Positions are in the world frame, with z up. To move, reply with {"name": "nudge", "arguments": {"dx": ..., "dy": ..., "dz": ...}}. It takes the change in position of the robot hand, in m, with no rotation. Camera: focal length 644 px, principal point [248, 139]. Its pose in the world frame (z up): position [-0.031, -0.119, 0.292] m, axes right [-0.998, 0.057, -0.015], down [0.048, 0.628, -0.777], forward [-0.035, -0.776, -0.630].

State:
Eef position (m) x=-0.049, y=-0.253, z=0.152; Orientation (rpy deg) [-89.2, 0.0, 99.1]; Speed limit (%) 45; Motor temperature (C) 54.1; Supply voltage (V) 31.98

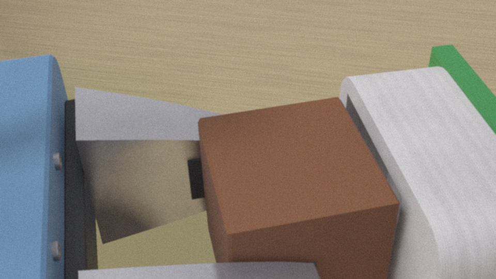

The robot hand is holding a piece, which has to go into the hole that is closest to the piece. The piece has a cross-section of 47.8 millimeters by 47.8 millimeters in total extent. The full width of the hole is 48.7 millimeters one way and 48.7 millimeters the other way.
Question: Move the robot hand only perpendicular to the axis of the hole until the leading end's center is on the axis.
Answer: {"name": "nudge", "arguments": {"dx": 0.001, "dy": -0.005, "dz": -0.003}}

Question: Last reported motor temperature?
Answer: 54.1 C
